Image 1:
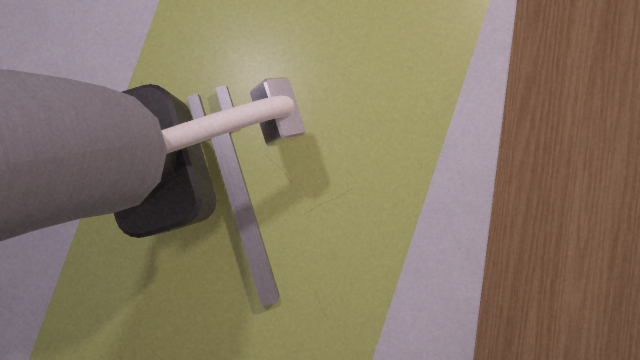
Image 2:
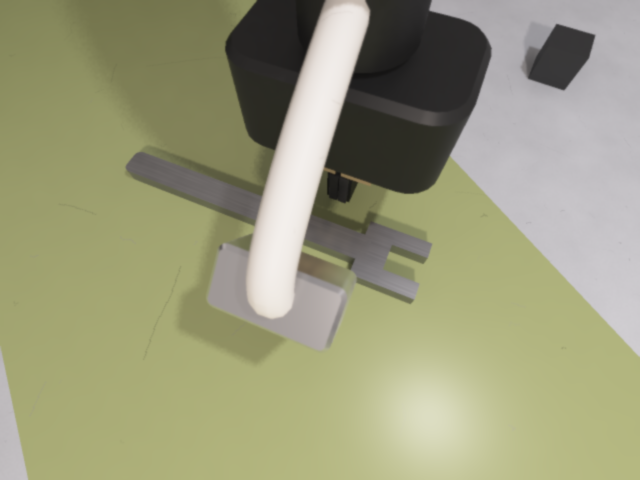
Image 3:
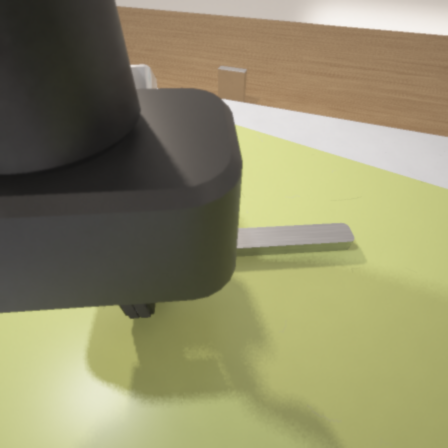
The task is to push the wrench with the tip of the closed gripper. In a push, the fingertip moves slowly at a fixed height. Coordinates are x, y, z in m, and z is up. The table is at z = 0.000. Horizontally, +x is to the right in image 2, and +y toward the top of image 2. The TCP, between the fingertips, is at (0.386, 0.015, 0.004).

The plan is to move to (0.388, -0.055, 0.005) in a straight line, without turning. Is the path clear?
No
